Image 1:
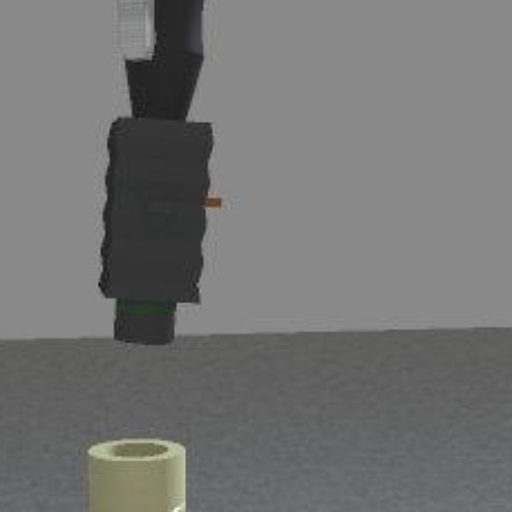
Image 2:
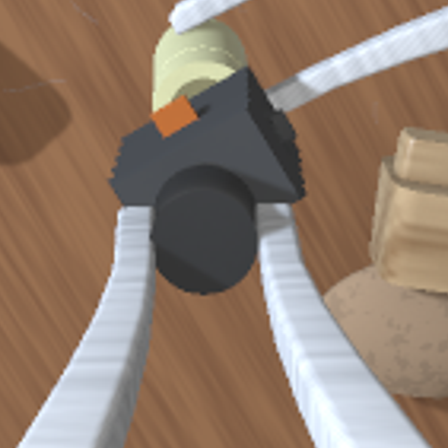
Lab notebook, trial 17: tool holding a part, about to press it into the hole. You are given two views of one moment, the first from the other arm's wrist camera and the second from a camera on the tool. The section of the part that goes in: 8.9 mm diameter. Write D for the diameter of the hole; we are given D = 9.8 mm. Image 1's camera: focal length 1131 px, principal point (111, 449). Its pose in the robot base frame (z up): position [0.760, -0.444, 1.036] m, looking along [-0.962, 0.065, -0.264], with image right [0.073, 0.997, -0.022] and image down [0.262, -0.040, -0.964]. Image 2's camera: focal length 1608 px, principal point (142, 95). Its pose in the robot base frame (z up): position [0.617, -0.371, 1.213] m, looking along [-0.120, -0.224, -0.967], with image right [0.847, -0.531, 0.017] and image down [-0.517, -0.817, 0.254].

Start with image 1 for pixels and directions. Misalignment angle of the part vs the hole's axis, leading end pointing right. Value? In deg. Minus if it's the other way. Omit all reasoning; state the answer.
-5

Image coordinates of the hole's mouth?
(136, 449)

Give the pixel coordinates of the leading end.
(143, 340)

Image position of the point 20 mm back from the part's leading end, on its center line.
(153, 201)

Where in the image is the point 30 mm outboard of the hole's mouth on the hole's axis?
(131, 249)

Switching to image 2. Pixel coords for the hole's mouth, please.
(203, 110)

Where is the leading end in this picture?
(210, 133)

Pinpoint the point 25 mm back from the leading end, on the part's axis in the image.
(207, 180)

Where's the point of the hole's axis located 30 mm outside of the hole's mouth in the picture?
(208, 179)

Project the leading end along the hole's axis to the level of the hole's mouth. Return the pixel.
(207, 98)

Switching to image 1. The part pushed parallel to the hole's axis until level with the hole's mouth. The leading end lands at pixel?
(145, 451)
